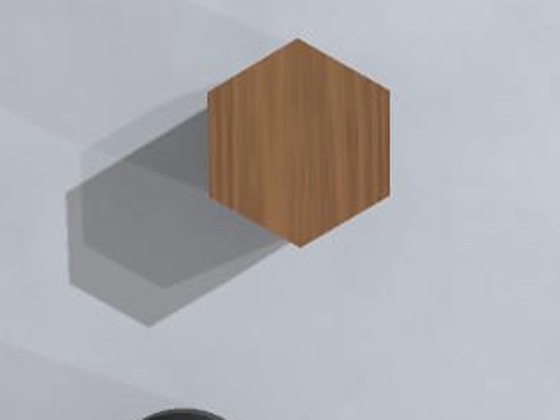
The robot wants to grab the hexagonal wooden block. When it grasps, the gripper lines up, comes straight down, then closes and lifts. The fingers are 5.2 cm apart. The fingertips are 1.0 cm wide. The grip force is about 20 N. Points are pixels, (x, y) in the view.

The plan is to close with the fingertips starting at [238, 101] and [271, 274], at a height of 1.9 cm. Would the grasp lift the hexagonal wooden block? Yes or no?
No
